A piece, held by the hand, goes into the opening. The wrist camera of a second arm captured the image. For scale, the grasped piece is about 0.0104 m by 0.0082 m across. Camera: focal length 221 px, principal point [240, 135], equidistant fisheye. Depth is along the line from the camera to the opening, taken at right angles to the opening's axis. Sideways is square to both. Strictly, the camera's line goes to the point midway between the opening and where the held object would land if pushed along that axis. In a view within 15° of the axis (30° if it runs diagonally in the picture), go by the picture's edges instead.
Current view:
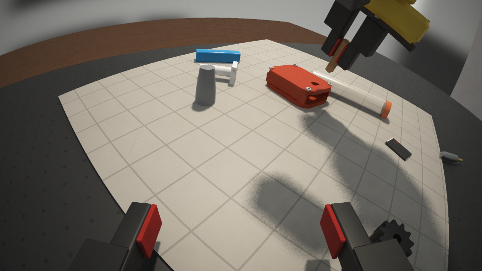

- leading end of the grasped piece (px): [329, 70]
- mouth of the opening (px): [315, 84]
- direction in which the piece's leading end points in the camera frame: [-0.25, 0.56, 0.79]
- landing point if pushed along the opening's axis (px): [323, 87]

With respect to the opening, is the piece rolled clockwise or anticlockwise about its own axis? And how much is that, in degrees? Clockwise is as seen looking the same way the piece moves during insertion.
Hard to tell from this view: probably between 19.0 degrees clockwise and 33.0 degrees anticlockwise. A closer look or another angle would help.

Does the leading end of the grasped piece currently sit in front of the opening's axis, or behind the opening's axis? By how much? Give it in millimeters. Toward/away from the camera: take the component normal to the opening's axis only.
Can't tell exactly from this view: probably between 10.0 mm in front and 5.0 mm behind. A closer look or another angle would help.

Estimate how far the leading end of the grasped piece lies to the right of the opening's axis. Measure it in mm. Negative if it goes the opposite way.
10.7

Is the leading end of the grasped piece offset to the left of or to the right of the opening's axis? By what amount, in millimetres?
right, 10.7 mm

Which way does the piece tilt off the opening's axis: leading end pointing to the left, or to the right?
left

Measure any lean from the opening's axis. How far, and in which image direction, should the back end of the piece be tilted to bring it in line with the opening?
13.0° to the left

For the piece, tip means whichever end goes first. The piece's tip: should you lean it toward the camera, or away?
toward

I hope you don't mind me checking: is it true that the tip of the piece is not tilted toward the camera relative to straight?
Yes
